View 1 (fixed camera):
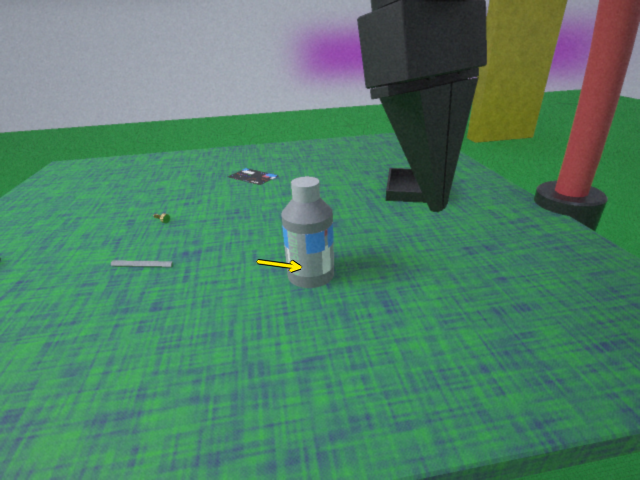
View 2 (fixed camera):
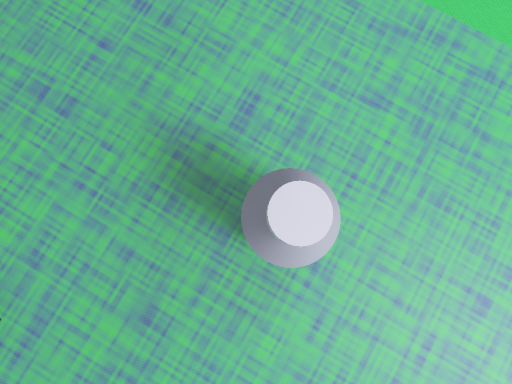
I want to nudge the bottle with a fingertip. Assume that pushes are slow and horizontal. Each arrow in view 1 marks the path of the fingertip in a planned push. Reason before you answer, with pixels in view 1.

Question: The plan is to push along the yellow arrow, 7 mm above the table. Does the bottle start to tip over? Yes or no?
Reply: Center of mass: (308, 238)
Path: (258, 261) to (299, 267)
The push is 7 mm up, and the edge of the base is 27 mm past the center of mass.
Tipping takes table friction over about 3.9, and most tables have less.
Answer: No
